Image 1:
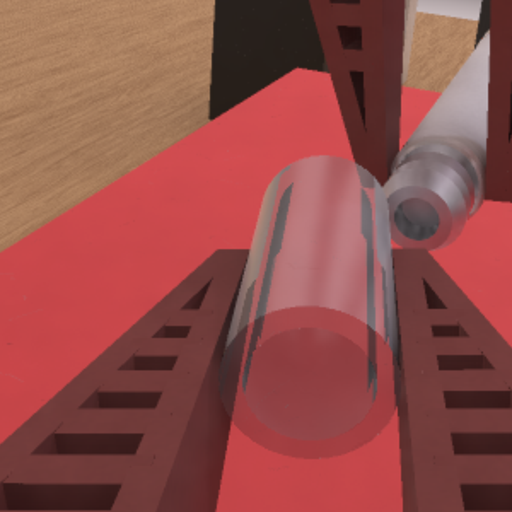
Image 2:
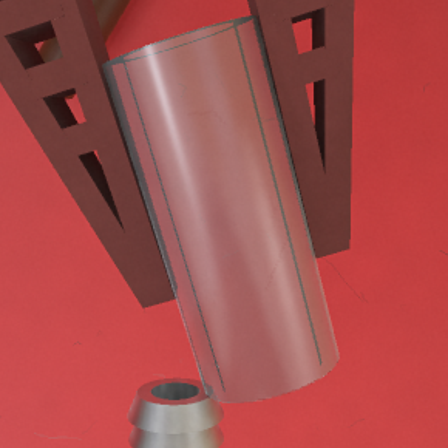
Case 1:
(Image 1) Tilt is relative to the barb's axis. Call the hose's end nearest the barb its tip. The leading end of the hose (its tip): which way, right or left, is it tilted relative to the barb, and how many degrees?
Left, 16°

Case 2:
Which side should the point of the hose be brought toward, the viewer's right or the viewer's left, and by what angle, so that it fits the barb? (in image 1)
The viewer's right, 16°

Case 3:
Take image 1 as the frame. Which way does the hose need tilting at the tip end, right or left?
Right

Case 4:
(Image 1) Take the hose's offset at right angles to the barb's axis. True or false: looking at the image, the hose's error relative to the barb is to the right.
False

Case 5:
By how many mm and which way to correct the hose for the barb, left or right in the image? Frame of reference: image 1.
13.7 mm right
